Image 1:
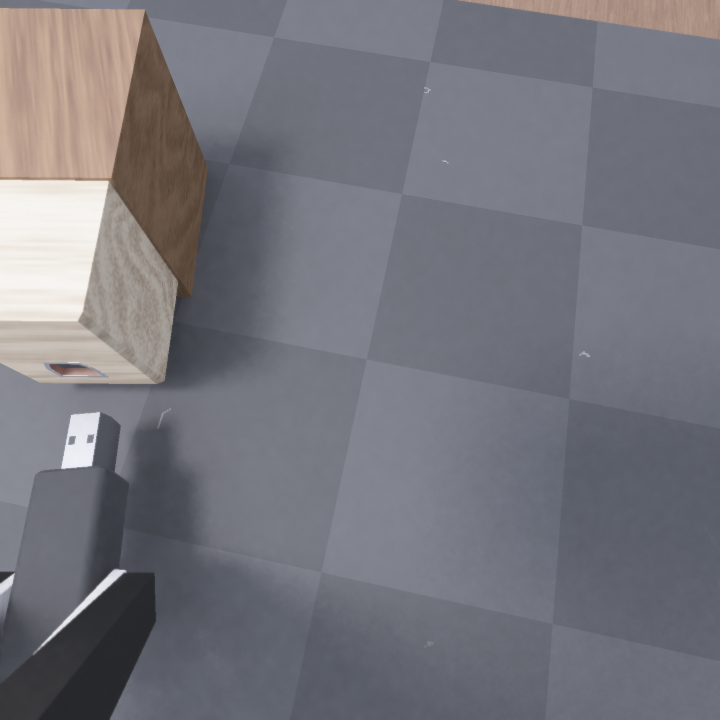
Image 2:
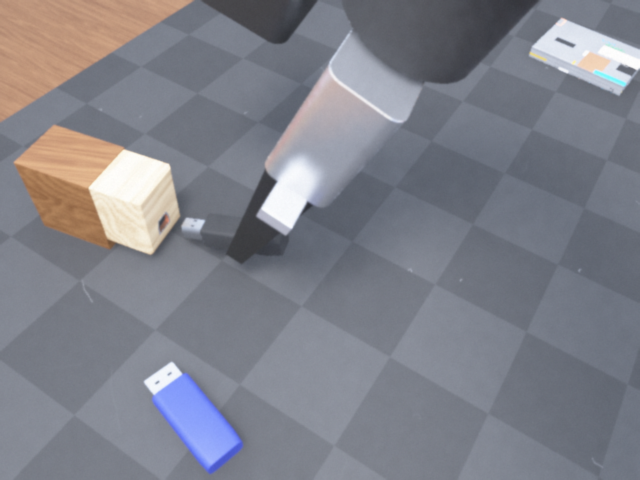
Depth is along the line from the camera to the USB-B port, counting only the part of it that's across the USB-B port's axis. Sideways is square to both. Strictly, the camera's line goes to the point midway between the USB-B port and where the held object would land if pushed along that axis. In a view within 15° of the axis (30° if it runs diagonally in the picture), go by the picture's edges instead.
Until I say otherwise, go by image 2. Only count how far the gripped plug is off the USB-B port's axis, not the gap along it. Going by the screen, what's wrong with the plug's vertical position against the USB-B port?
It's high
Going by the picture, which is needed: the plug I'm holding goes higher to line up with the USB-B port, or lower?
lower
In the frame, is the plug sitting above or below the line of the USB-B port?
Above
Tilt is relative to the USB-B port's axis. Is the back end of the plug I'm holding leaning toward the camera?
Yes.
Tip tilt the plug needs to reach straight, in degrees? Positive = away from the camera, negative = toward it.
-4°
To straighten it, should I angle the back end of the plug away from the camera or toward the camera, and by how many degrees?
Away from the camera, 4 degrees
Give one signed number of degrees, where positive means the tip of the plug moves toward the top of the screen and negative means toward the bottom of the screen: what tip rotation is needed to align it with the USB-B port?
10
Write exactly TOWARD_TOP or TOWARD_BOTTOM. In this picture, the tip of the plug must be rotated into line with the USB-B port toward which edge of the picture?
TOWARD_TOP
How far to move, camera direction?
5.2 mm toward the camera.
